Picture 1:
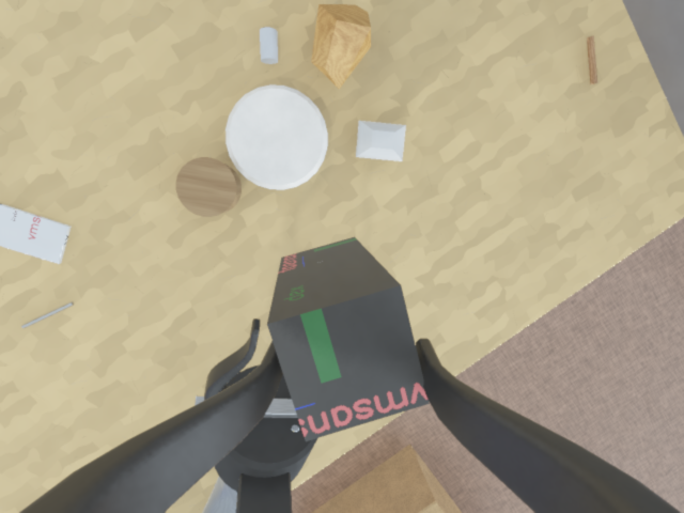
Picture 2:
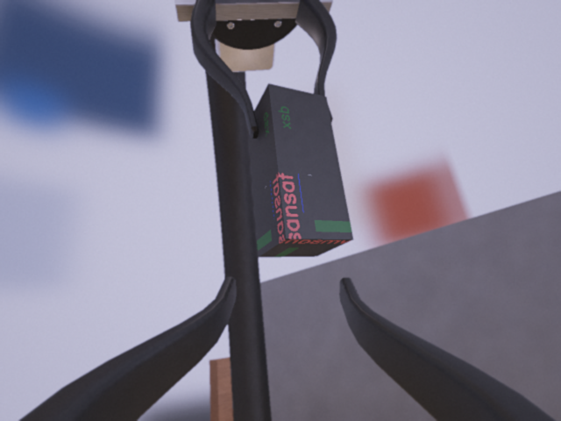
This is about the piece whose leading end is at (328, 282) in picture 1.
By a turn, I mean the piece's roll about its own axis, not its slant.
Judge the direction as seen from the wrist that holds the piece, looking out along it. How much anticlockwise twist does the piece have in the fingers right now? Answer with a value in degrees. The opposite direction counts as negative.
15
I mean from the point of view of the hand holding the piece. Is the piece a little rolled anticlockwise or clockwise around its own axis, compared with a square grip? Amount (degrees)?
Anticlockwise, 15°
